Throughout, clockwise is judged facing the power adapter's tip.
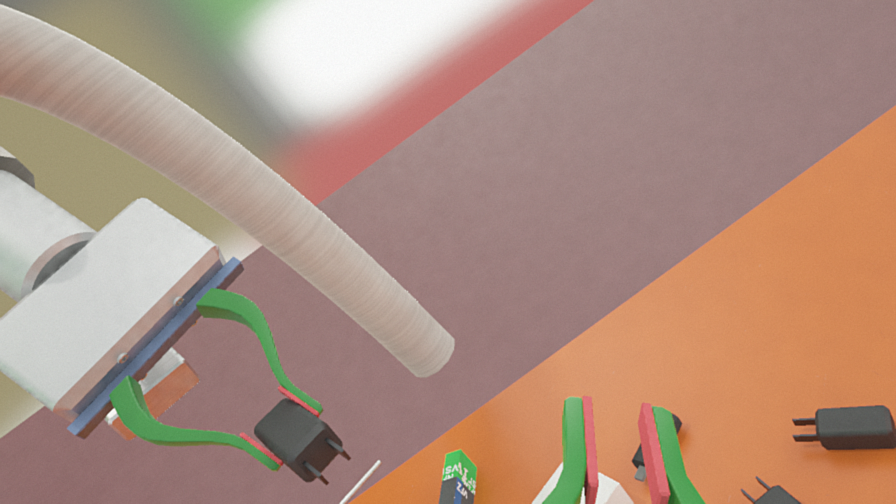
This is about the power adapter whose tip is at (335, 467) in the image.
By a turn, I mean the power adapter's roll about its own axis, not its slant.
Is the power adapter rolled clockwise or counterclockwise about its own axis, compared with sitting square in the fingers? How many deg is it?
Clockwise, 5.5°
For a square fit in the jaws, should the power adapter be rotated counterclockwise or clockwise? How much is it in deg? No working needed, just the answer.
Counterclockwise, 5.5°
